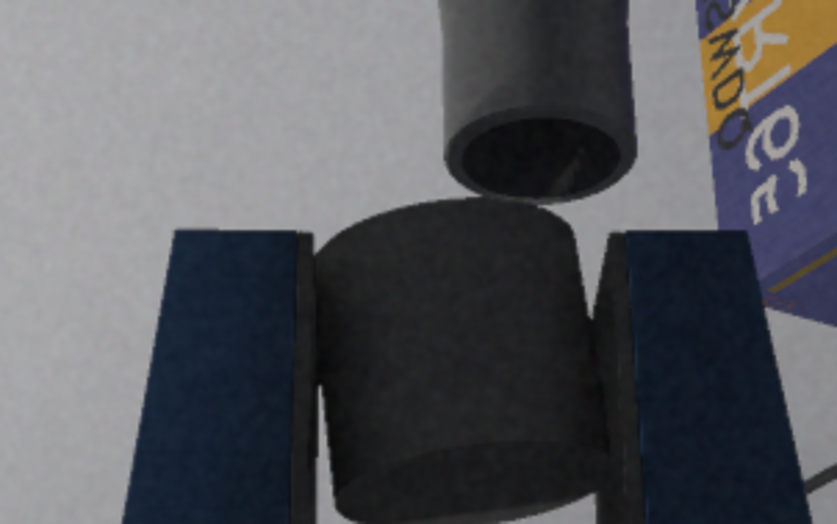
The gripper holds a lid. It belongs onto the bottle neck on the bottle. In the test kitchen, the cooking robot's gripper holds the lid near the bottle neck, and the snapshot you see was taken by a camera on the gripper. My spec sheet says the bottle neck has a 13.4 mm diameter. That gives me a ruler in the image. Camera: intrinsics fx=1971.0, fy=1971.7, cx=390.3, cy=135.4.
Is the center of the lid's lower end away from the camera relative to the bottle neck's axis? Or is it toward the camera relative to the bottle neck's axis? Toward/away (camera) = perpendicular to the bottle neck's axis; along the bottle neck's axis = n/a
Toward

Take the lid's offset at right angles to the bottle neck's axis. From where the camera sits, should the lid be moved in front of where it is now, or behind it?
behind
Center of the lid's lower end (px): (441, 254)

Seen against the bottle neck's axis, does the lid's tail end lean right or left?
Right

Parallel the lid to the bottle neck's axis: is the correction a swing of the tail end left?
Yes
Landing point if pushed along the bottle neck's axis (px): (440, 153)
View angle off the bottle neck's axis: 59.4 degrees

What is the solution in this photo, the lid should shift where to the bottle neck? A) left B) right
B

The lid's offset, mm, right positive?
-6.9 mm
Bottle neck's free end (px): (540, 159)
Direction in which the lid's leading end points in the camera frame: [-0.12, -0.88, 0.45]

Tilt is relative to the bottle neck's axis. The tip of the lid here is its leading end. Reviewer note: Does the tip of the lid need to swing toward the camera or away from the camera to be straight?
The tip needs to swing 4.7° away from the camera.

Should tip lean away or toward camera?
away
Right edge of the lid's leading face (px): (574, 236)
